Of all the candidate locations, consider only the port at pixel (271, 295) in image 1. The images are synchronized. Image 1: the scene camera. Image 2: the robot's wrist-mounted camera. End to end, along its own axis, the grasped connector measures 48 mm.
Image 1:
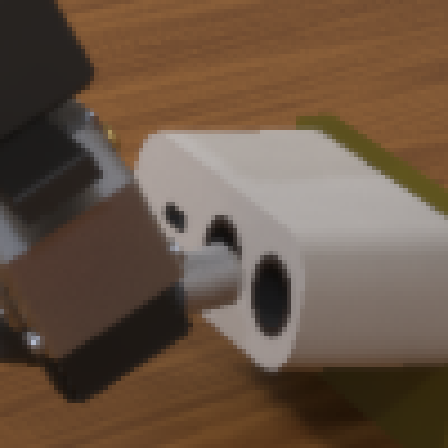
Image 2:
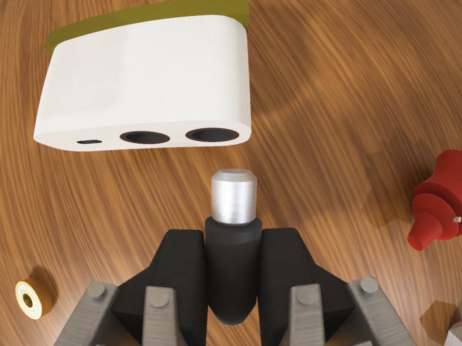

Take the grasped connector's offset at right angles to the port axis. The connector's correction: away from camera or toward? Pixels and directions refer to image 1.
Away from the camera.

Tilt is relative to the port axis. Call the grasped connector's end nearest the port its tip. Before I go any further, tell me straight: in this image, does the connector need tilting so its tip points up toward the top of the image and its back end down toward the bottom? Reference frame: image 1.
No

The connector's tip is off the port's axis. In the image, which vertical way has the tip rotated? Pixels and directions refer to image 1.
Up

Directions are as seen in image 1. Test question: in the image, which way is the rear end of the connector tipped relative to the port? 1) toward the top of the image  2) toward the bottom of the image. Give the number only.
2

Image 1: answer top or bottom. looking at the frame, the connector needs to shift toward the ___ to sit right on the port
bottom

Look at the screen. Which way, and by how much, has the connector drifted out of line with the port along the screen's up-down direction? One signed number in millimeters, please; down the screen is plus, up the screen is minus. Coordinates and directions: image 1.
-4.9 mm

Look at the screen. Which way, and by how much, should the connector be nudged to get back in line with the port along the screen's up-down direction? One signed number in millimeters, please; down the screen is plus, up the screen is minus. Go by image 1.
+4.9 mm

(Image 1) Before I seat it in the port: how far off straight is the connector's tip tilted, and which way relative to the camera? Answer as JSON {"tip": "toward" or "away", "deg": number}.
{"tip": "toward", "deg": 8}
